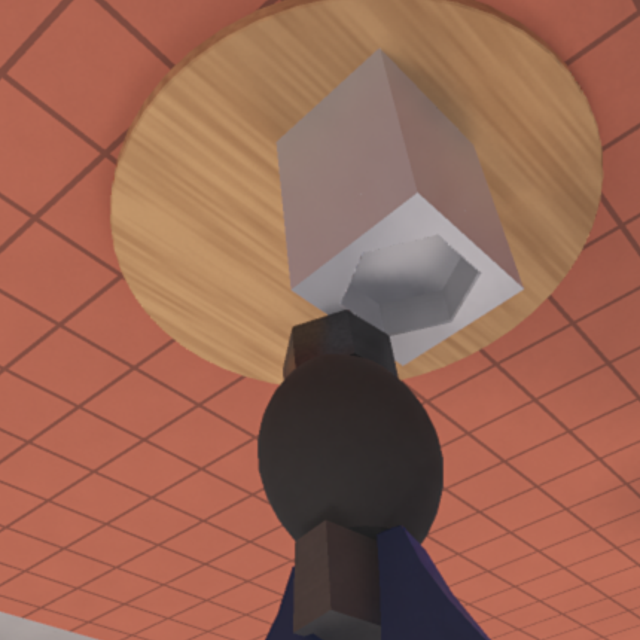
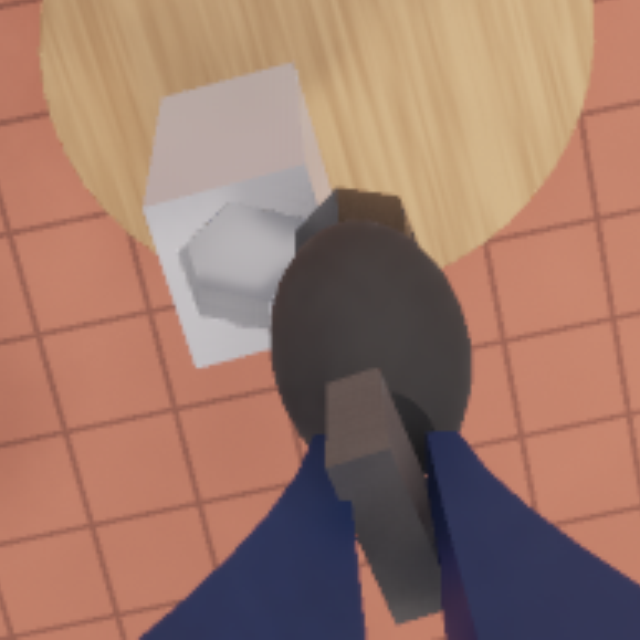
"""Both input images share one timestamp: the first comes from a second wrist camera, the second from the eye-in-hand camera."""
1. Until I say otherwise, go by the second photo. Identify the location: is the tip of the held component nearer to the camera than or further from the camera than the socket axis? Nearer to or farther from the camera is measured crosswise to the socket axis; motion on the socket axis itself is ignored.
Nearer
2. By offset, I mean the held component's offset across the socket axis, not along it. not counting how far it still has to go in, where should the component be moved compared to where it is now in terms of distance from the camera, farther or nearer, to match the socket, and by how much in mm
farther, 3.6 mm
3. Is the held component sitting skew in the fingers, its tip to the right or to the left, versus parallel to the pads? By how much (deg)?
0°
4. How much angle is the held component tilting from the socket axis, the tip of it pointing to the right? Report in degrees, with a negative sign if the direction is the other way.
2
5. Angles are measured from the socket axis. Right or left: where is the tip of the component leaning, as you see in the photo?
right
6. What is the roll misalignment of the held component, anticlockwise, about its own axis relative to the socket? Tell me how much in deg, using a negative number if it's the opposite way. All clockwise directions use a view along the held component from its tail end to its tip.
5
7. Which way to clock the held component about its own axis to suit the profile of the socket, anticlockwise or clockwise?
Clockwise
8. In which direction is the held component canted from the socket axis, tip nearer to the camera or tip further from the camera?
Nearer
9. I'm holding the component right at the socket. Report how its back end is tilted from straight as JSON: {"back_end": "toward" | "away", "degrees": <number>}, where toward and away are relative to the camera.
{"back_end": "away", "degrees": 3}
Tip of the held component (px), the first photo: (334, 349)
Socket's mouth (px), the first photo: (409, 289)
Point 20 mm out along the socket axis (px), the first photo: (432, 391)
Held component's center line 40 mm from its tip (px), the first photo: (366, 564)
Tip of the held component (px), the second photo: (357, 237)
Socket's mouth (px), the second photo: (249, 268)
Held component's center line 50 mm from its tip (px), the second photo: (391, 532)
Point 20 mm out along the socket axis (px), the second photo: (251, 357)
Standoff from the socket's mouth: 0.7 mm
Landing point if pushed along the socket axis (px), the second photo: (356, 234)
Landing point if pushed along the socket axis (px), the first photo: (334, 345)
